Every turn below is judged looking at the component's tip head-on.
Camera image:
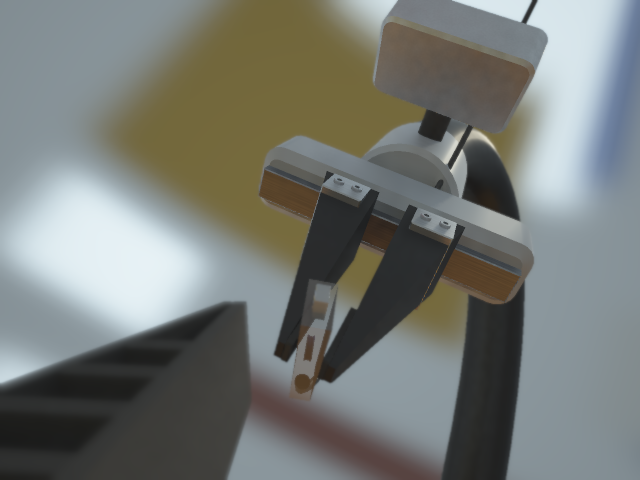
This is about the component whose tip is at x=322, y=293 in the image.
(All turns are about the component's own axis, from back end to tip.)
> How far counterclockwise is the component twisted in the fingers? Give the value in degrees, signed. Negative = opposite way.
17
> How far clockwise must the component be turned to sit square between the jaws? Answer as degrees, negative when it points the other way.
17
